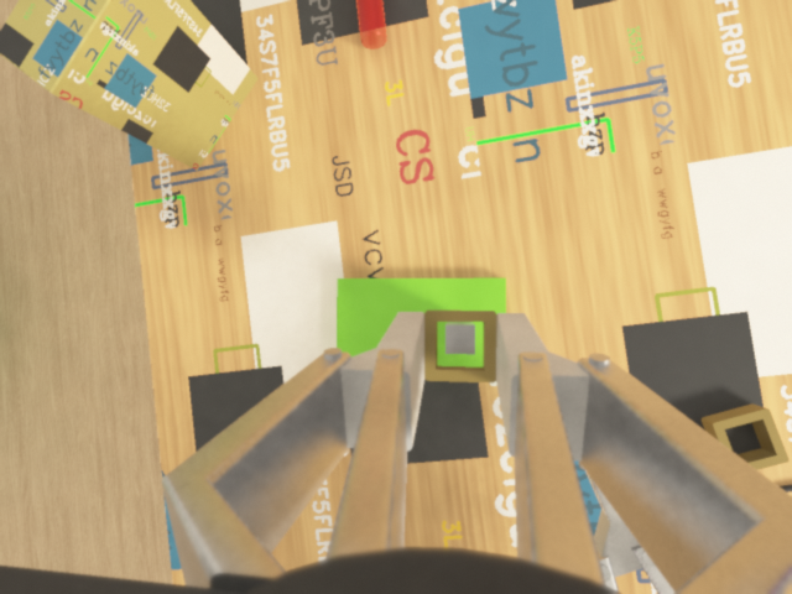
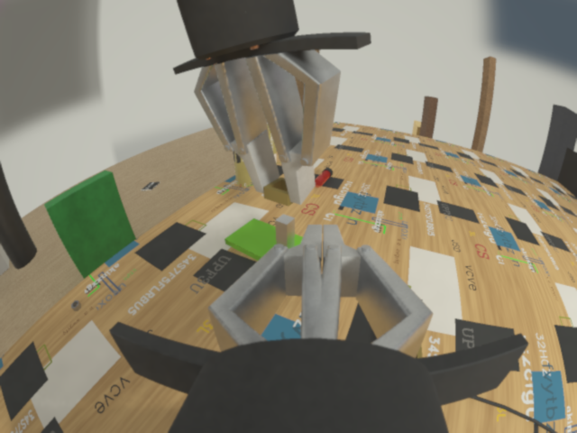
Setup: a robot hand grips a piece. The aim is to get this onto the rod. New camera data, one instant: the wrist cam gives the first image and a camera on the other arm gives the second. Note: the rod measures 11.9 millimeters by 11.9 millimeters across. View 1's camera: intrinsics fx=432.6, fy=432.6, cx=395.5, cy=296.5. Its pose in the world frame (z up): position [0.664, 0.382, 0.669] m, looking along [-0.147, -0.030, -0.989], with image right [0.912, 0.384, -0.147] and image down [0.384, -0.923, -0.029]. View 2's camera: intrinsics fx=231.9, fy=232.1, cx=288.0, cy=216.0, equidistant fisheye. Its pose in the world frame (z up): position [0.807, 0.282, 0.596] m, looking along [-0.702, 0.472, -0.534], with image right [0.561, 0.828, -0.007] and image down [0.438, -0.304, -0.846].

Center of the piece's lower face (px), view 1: (460, 343)
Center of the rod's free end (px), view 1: (460, 339)
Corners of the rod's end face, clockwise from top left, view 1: (445, 324), (475, 325), (474, 354), (445, 353)
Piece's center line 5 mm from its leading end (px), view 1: (460, 344)
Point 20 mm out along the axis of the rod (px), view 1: (460, 343)
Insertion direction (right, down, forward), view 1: [0.15, 0.03, 0.99]
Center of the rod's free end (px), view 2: (285, 219)
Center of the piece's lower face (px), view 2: (284, 196)
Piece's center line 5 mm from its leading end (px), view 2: (284, 190)
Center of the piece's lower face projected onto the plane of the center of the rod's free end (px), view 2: (284, 219)
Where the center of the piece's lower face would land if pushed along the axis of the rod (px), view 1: (460, 339)
